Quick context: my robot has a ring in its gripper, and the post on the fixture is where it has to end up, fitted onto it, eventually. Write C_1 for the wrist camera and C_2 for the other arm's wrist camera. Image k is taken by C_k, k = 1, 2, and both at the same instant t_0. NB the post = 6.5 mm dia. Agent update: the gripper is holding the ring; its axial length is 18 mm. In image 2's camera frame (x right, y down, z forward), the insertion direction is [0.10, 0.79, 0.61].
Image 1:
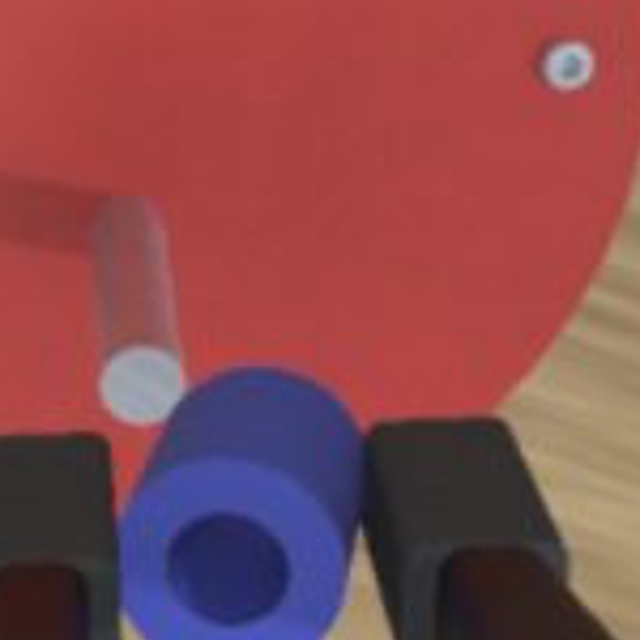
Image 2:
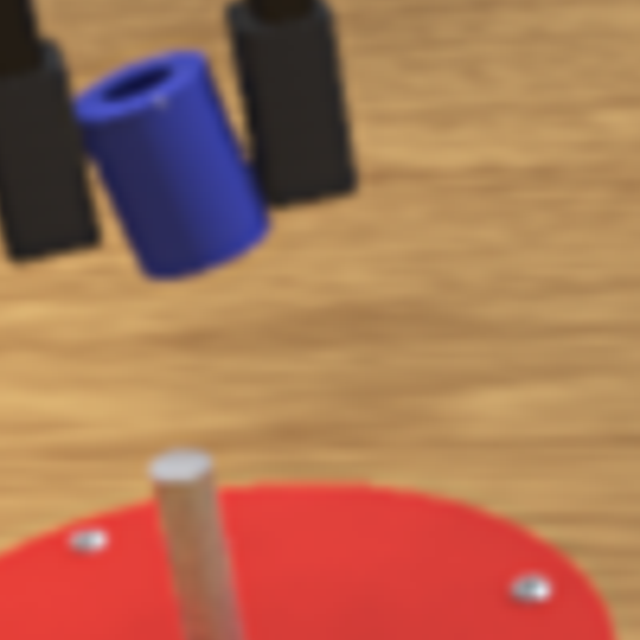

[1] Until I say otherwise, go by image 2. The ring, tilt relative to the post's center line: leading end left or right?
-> Right

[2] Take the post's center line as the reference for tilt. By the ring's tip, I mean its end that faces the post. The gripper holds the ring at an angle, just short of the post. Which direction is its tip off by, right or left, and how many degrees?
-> Right, 13 degrees

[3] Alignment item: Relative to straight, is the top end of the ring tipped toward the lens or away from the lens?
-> The top end is tipped 4° away from the lens.

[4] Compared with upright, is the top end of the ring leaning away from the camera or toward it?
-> away

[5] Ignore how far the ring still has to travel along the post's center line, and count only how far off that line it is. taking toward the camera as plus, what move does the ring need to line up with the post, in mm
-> +4 mm

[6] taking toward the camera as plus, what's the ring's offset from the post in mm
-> -4 mm

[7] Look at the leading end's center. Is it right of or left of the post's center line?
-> Right

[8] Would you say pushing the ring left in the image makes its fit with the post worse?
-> No

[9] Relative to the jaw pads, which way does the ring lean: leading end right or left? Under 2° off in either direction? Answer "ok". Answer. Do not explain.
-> Right
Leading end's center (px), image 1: (262, 465)
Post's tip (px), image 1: (142, 385)
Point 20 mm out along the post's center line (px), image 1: (155, 505)
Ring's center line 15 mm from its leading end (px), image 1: (233, 552)
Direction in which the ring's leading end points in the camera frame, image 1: [0.21, -0.36, 0.91]
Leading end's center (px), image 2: (207, 247)
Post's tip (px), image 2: (180, 465)
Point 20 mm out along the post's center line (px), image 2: (145, 290)
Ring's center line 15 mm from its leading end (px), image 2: (148, 111)
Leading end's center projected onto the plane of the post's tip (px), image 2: (241, 435)
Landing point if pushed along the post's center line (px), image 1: (236, 340)

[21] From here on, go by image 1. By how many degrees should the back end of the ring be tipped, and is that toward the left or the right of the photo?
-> 11°, toward the right.

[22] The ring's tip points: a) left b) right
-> b
